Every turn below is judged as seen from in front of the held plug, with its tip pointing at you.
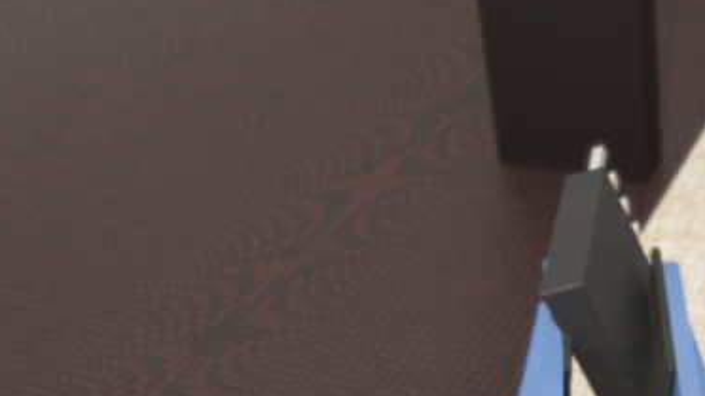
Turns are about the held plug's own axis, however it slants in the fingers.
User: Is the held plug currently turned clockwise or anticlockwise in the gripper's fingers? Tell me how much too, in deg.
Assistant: 24° clockwise
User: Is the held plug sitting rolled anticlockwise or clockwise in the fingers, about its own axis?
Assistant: Clockwise
